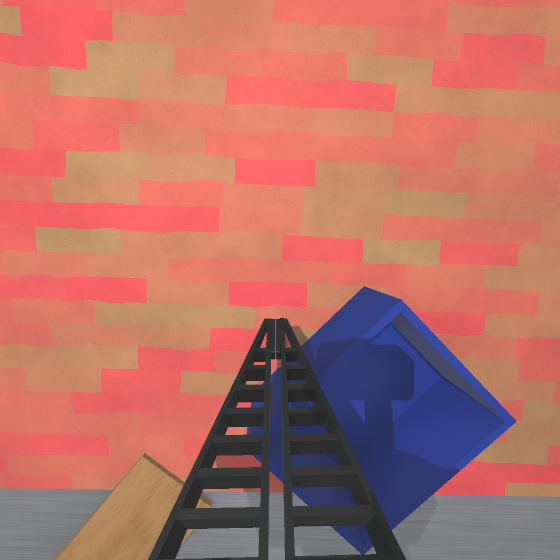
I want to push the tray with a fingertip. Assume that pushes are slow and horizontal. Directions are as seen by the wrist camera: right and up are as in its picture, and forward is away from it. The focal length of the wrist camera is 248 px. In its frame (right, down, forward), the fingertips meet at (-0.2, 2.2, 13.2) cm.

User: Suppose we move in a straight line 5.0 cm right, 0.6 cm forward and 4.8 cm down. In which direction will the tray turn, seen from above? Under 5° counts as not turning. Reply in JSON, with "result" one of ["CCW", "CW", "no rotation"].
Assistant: {"result": "no rotation"}

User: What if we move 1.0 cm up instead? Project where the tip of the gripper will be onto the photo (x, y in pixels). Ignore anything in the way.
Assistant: (275, 304)

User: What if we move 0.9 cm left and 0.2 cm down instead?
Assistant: (259, 325)

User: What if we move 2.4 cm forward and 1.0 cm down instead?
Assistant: (276, 331)

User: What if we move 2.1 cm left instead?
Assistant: (236, 322)

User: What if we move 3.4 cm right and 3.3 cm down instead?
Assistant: (340, 384)

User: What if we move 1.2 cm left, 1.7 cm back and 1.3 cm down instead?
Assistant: (249, 355)
